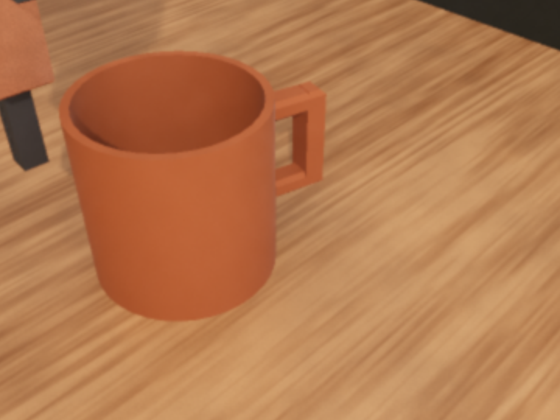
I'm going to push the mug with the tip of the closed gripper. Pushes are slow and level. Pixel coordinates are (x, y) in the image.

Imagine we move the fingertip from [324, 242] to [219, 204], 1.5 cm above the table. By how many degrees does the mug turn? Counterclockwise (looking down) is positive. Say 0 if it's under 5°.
34
